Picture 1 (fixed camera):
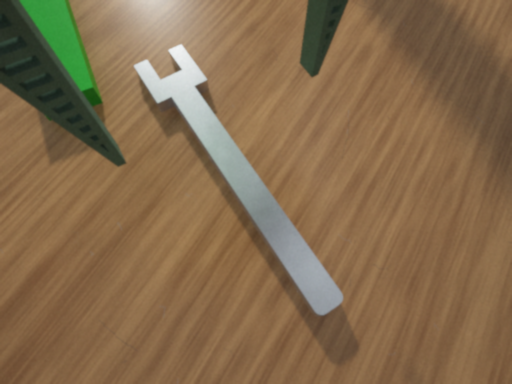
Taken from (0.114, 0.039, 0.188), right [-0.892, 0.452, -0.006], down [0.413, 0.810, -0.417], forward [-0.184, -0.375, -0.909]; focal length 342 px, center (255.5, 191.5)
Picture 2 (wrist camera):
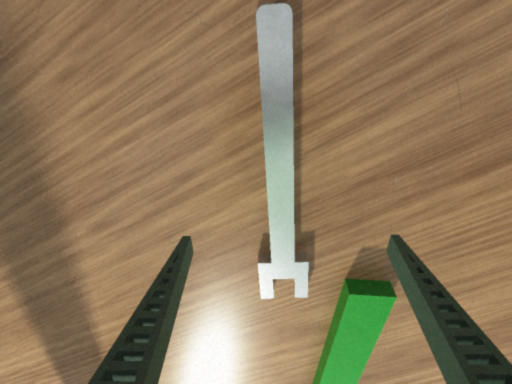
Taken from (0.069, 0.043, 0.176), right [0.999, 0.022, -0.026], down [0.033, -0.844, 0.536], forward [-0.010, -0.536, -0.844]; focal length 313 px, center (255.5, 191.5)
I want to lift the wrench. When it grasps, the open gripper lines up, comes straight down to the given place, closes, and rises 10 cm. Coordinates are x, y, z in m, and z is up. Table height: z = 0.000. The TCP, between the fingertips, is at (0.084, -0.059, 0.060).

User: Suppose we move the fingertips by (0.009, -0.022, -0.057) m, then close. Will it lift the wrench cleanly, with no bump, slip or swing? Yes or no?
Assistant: Yes

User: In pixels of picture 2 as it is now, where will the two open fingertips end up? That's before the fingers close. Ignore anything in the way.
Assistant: (224, 213) and (365, 212)

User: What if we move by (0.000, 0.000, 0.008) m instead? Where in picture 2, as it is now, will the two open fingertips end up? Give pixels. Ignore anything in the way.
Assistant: (188, 255) and (393, 254)

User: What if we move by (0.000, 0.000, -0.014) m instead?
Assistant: (197, 226) and (379, 225)

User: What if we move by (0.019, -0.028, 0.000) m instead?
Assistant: (231, 285) and (410, 285)

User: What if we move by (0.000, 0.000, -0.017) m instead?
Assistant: (198, 222) and (377, 221)

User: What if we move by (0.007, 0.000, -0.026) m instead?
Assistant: (214, 212) and (386, 211)
